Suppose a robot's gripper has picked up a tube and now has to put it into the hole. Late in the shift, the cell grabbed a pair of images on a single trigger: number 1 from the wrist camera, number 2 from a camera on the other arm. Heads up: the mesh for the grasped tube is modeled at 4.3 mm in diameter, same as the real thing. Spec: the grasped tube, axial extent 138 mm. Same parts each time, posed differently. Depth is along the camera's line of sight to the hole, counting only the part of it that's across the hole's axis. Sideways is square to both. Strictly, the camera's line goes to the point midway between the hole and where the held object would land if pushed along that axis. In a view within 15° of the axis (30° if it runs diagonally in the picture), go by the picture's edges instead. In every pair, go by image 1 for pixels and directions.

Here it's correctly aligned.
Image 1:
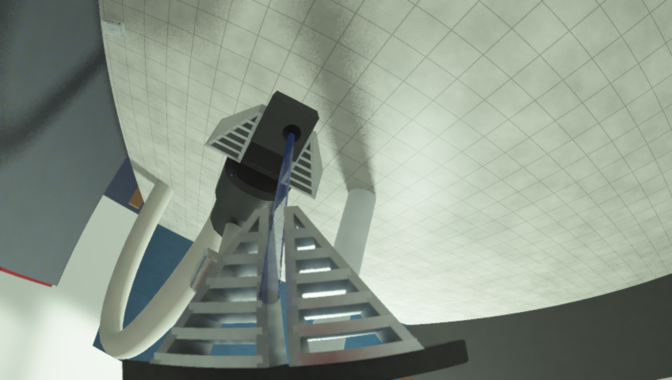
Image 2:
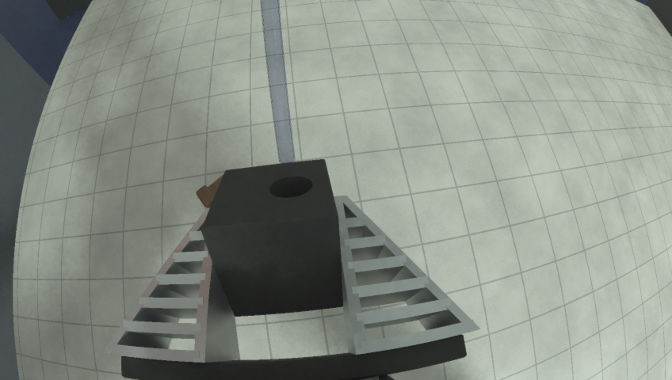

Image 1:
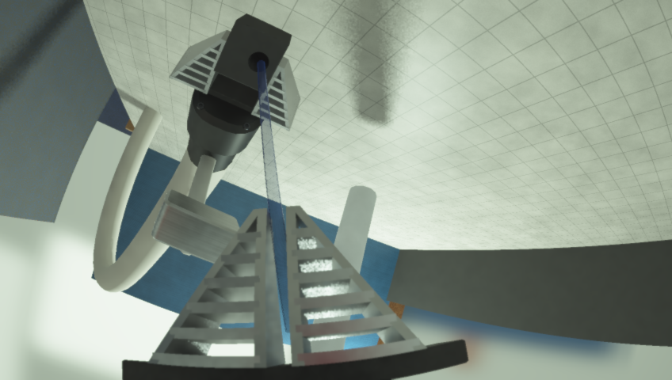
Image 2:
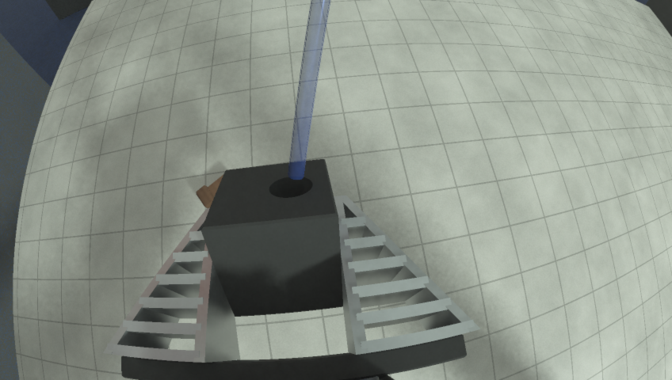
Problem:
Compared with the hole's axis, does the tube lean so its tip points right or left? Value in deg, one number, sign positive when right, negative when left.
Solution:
-12

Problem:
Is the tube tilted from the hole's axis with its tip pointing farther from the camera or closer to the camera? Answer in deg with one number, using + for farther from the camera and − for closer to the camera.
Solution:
-5
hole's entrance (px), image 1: (258, 62)
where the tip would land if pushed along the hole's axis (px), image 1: (261, 62)

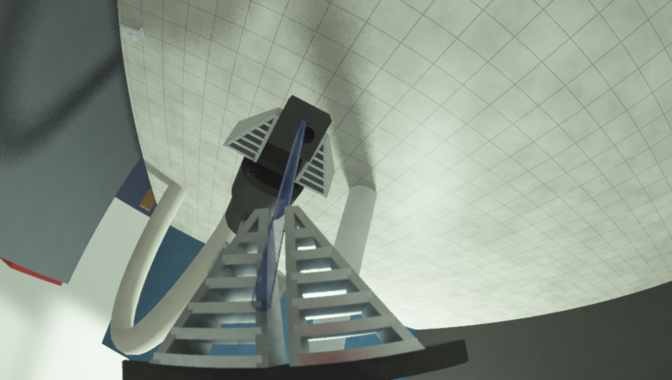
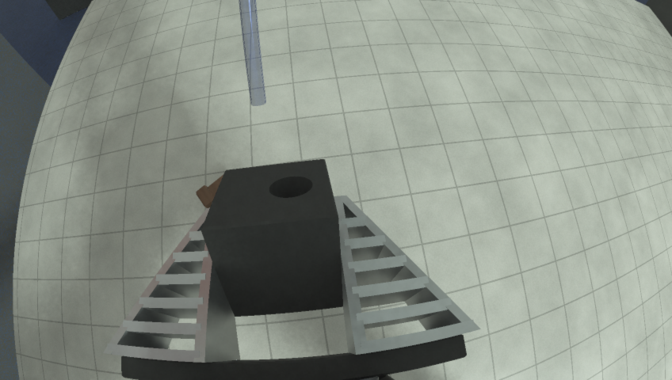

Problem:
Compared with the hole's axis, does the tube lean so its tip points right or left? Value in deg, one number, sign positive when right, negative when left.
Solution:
2

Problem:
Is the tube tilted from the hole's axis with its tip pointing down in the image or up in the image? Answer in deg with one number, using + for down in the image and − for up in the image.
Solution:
-5

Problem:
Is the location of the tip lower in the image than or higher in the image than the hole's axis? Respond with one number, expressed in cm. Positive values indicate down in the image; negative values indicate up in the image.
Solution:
-1.15
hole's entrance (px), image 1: (305, 135)
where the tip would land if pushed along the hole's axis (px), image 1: (304, 118)

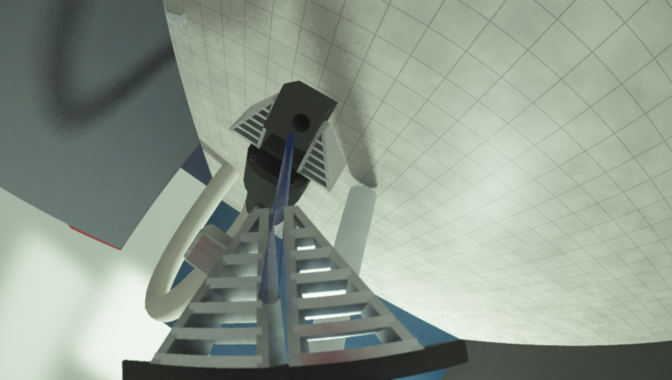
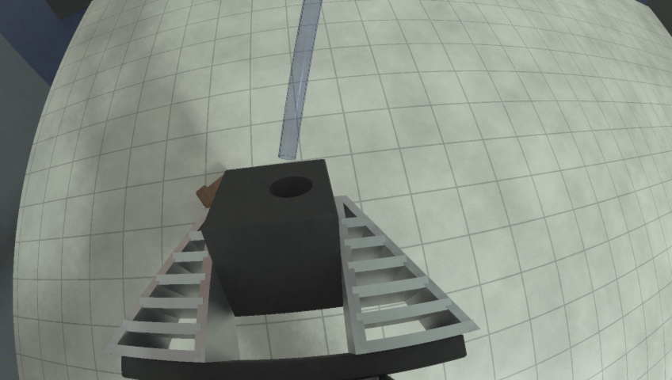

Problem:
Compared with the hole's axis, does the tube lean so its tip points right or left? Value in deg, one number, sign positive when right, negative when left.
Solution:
-17

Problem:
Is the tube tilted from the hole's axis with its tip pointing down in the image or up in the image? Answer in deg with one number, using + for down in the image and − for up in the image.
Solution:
0

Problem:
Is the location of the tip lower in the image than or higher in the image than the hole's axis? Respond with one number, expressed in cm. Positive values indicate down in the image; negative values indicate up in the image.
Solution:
0.61
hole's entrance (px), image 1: (300, 123)
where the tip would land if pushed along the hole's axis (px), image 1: (296, 132)
